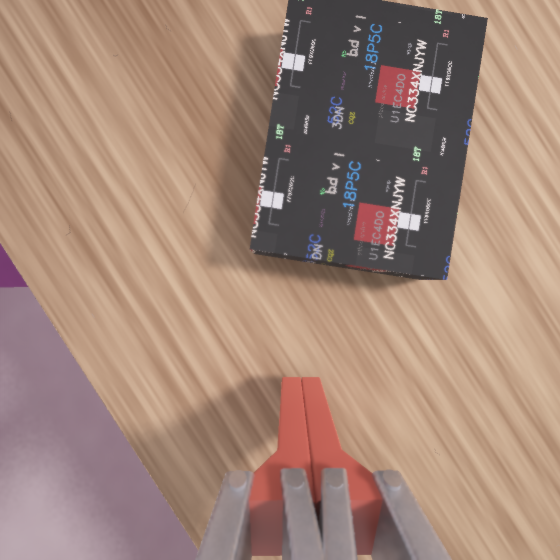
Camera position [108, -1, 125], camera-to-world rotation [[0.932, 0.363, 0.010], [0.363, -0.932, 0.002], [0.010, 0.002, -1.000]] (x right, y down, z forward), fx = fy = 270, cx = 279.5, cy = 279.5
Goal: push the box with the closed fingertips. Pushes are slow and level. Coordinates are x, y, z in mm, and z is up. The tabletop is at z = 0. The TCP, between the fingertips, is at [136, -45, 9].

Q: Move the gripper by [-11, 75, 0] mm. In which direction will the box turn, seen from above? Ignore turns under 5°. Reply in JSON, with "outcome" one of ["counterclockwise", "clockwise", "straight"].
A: {"outcome": "straight"}
